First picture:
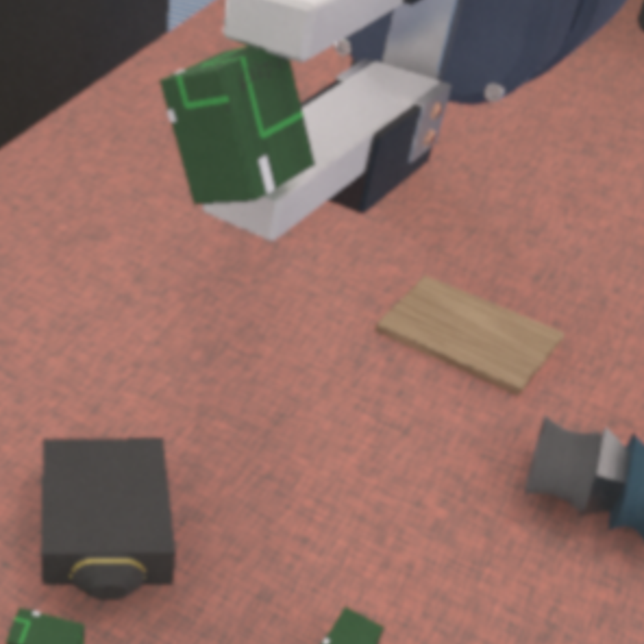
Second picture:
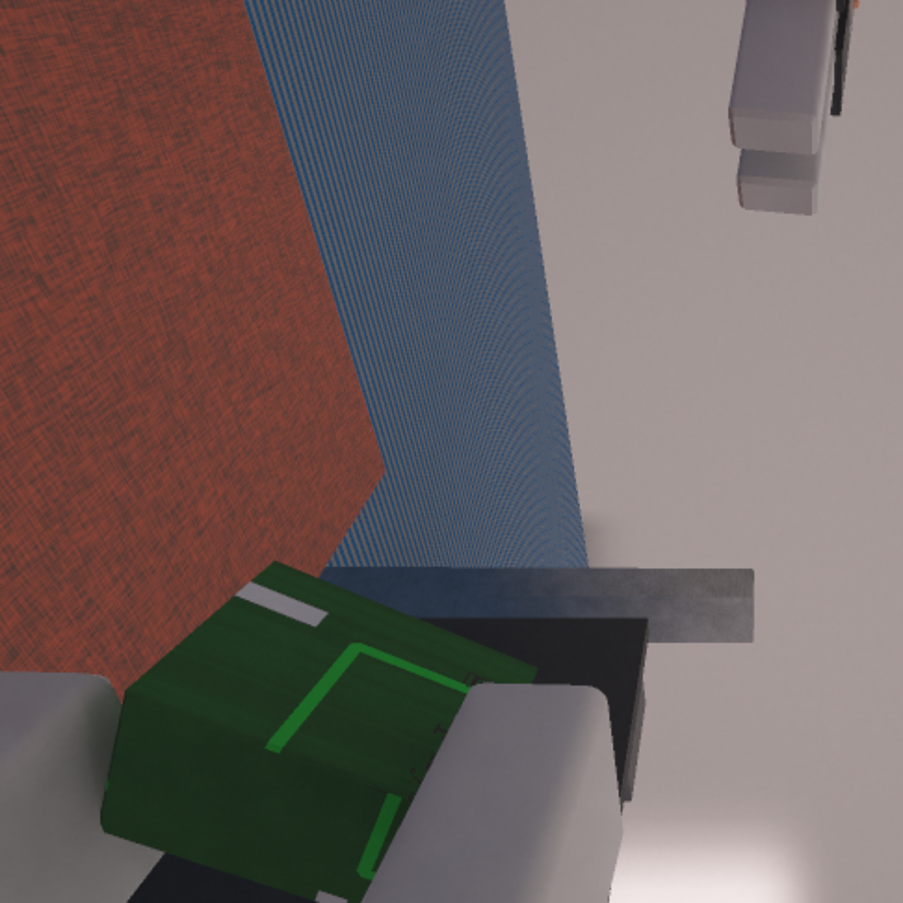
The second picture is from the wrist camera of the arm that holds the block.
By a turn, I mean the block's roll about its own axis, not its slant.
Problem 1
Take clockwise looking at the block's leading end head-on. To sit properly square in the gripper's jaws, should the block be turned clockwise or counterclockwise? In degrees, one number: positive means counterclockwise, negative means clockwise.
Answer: -26
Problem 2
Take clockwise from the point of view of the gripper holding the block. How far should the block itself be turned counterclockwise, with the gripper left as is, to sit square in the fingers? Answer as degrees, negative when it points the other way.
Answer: 26
